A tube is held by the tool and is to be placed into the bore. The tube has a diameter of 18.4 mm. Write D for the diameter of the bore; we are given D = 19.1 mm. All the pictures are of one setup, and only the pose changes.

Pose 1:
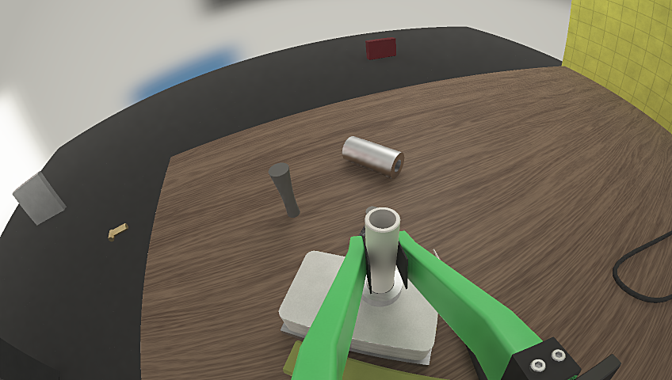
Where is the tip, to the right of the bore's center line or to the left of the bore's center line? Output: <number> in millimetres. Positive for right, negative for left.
0.0
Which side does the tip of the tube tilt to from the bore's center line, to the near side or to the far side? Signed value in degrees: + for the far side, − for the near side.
0.0
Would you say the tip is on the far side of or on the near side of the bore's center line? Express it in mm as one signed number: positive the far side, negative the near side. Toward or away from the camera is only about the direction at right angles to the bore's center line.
0.0
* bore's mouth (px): (380, 281)

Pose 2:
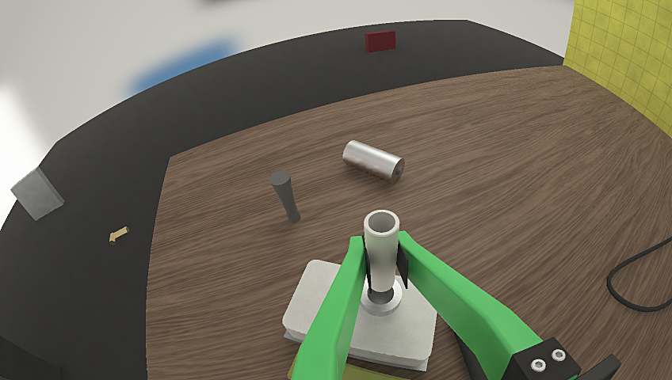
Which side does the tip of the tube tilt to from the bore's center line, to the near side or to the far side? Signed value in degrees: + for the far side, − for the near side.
+1.3
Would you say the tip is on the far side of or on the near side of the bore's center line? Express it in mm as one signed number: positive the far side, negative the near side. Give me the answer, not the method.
+4.7
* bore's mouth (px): (380, 292)

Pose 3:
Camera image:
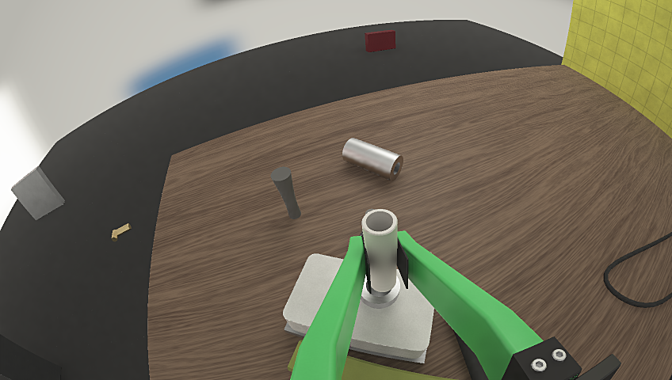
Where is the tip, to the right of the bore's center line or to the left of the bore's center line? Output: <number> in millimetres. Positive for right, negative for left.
+2.4
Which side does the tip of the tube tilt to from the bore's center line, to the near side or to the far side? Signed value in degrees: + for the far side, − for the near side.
+0.7
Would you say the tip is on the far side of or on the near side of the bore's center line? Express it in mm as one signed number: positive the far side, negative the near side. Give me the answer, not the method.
-2.0
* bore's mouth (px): (379, 285)

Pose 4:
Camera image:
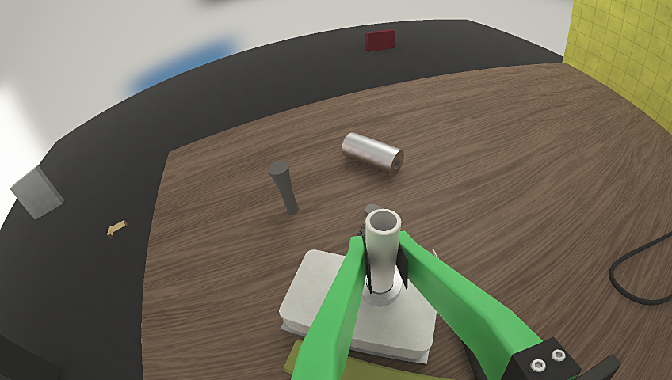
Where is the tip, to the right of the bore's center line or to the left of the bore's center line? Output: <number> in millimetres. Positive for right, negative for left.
0.0
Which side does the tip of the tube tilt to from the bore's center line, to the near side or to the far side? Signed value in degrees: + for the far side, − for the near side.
0.0
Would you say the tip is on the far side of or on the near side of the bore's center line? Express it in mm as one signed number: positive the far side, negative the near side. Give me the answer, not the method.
0.0
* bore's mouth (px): (379, 281)

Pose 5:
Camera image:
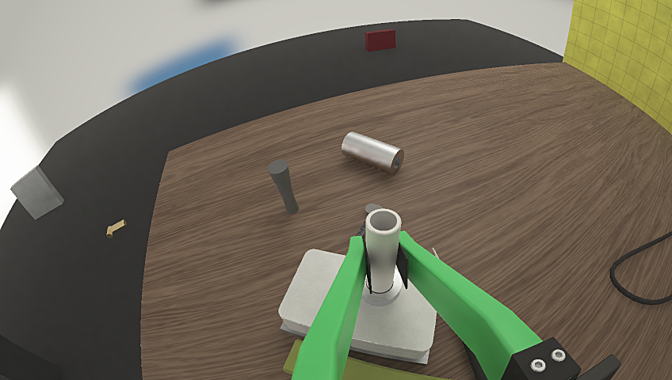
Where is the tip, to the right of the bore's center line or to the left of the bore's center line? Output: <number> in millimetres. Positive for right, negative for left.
0.0
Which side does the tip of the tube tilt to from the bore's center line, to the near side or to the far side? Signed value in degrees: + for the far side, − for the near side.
-0.1
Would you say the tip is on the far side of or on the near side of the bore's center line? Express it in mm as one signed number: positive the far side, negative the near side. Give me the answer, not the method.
+0.3
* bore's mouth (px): (379, 281)
